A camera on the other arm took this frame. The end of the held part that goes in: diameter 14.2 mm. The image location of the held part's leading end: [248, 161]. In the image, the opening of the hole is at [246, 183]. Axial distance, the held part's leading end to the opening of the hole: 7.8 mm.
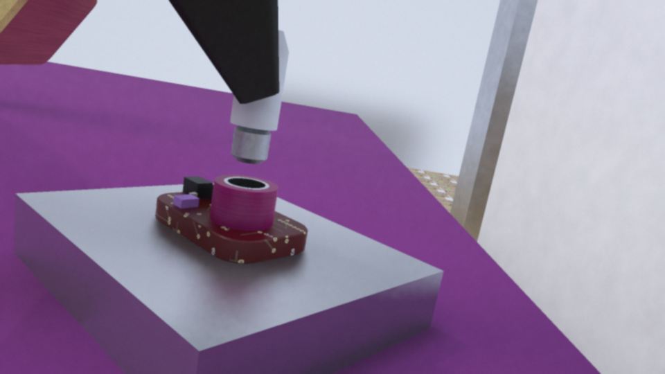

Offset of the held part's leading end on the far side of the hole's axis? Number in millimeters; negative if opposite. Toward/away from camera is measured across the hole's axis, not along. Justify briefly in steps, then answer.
Bottom at [248, 161], hole at [246, 183]
Gap along the axis ≈ 7.8 mm
Pushed straight in, it lands at [245, 180]
Its miss has a component of 2.8 px away from the camera
Scale that way ≈ 0.61 px/mm
Offset = 2.8 / 0.61 = 4.6 mm
=> +4.6
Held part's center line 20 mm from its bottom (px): [255, 110]
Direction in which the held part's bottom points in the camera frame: [-0.18, 0.96, 0.21]
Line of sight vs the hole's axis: 76 deg
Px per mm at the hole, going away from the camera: 0.6
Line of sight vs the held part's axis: 80 deg
